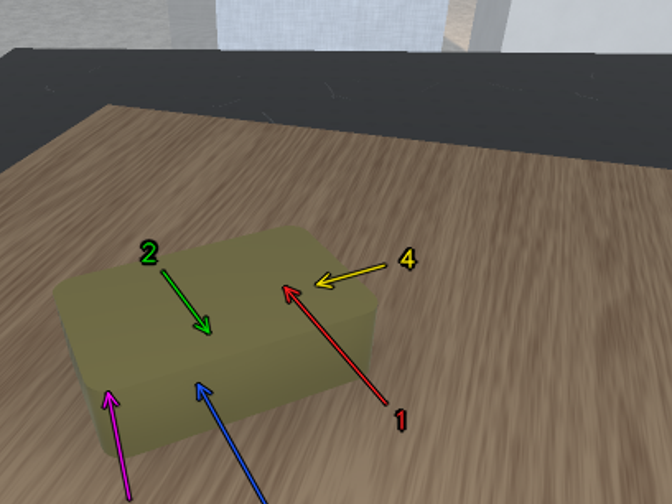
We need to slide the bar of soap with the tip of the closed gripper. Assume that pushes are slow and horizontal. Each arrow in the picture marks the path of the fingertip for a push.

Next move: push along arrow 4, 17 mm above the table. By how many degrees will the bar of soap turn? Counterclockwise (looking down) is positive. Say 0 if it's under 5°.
0
